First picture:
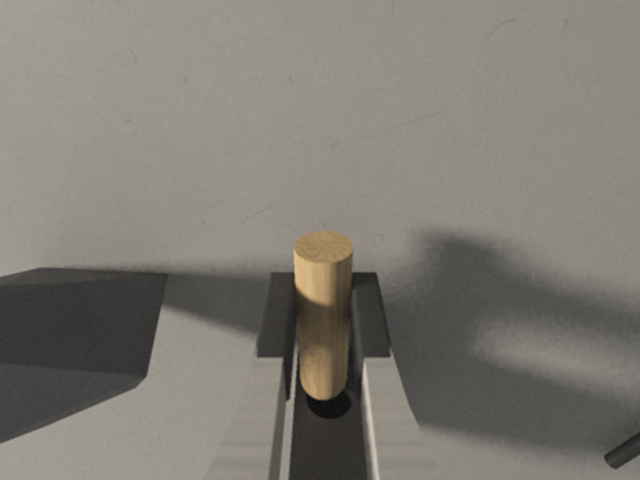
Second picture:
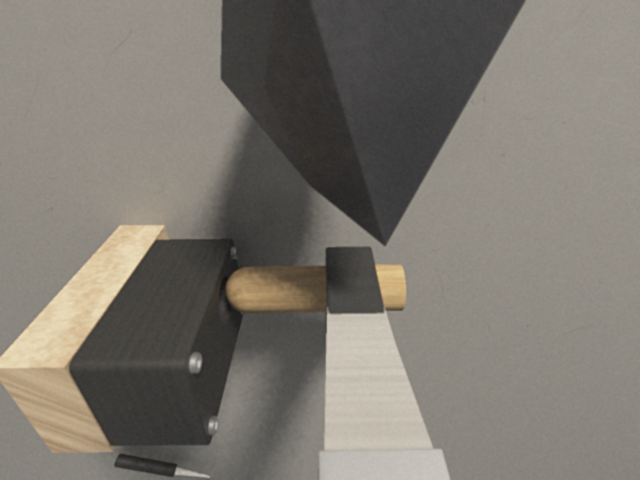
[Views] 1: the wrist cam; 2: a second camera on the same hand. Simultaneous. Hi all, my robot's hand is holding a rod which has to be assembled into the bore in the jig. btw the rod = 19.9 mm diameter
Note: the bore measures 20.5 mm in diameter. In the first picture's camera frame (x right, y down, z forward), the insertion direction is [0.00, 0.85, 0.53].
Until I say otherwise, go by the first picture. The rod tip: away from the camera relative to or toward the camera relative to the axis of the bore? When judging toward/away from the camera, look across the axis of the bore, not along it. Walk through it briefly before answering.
The first picture: tip at [323, 388], bore at [329, 396]
The second picture: tip at [226, 290], bore at [225, 300]
Let g be the gap along the axis, d the offset away from the first picture's camera, and s the offset to the right in the first picture
s ≈ -2.6 mm
In the first picture it looks 3.1 mm out along the axis: 0.57 g + 0.82 d + 0.01 s = 3.1
In the second picture it looks 0.4 mm out along the axis: 0.97 g + 0.19 d + 0.17 s = 0.4
Solving: g = 0.1 mm, d = 3.7 mm
Answer: Away

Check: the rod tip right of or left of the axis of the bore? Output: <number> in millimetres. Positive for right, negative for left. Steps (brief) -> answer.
Tip at [323, 388], bore at [329, 396]
Gap along the axis ≈ 0.2 mm
Pushed straight in, it lands at [323, 389]
Its miss has a component of 5.9 px left
Scale that way ≈ 2.29 px/mm
Offset = 5.9 / 2.29 = 2.6 mm
Answer: -2.6
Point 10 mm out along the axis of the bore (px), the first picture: [329, 381]
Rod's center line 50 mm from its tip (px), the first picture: [323, 302]
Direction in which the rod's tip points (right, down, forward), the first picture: [0.00, 0.86, 0.52]
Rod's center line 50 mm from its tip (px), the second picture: [342, 288]
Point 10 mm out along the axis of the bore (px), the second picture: [248, 300]
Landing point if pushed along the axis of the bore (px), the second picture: [226, 290]

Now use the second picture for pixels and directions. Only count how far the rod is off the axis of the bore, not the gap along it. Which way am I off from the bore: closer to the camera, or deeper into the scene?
Deeper into the scene.

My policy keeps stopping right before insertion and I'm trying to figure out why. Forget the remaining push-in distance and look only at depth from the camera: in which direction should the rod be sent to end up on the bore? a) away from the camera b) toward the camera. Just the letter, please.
b
